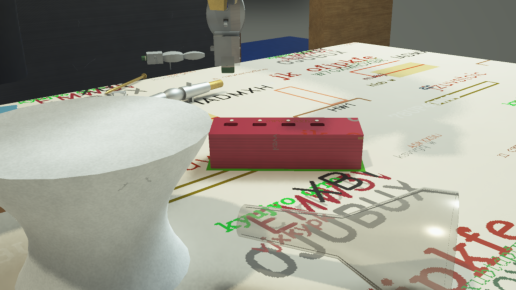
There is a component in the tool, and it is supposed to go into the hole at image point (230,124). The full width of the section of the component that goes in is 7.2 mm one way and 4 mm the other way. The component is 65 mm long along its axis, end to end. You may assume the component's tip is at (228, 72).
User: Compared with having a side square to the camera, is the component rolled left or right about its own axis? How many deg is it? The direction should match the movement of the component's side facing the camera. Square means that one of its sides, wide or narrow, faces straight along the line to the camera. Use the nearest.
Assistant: Hard to tell from this view: somewhere between 20° left and 15° right. I'd look again from closer, or from another side.
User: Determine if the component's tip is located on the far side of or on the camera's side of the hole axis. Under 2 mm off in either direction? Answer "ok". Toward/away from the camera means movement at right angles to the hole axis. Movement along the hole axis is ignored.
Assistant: Far side
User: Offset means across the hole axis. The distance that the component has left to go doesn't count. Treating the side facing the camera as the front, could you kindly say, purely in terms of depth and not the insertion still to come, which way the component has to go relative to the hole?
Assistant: Toward the front
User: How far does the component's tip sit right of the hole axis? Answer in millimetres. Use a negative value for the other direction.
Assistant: 0
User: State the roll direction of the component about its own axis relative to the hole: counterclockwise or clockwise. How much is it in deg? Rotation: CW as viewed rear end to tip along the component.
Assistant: Unclear from this view: somewhere between 15° clockwise and 20° counterclockwise. A closer look or another angle would help.
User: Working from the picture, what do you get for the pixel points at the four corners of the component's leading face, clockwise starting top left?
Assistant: (221, 71), (234, 70), (234, 73), (221, 73)
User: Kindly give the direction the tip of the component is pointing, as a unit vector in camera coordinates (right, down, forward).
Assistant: [0.01, 0.89, 0.45]
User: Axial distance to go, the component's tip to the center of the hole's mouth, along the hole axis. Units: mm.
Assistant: 27 mm
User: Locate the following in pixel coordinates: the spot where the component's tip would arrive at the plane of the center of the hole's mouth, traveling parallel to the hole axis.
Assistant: (230, 117)
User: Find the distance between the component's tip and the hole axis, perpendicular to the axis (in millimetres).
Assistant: 10
